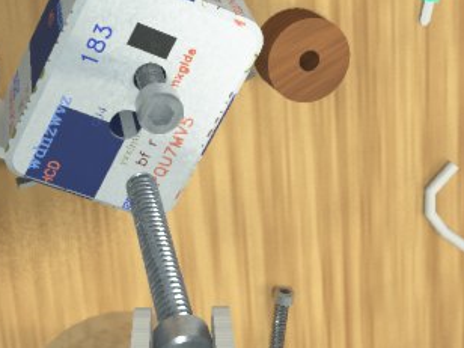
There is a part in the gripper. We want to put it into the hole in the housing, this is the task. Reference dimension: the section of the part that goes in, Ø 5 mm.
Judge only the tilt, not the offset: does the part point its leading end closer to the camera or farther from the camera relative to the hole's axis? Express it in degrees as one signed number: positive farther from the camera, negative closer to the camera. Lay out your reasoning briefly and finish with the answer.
If it were straight, the part would be seen about 33° from end-on
It's seen about 39° from end-on
Its tail end leans 39 - 33 = 6° farther from the camera, so its leading end points closer to the camera
So: -6
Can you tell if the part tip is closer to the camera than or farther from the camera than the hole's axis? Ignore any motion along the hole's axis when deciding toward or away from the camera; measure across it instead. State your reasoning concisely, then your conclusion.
Leading end at (140, 183), hole at (126, 124)
Gap along the axis ≈ 22.1 mm
Pushed straight in, it lands at (125, 118)
Its miss has a component of 6.3 px closer to the camera
Scale that way ≈ 4.9 px/mm
Offset = 6.3 / 4.9 = 1.3 mm
So: closer
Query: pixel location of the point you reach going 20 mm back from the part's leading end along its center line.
(163, 270)
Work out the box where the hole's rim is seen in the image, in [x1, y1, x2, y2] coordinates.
[109, 109, 142, 139]
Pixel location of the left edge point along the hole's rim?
(109, 128)
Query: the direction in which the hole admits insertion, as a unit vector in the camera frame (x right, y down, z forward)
[-0.15, -0.41, 0.90]
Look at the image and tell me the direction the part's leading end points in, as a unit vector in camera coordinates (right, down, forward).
[-0.18, -0.51, 0.84]
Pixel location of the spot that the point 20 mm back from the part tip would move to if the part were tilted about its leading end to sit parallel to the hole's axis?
(158, 259)
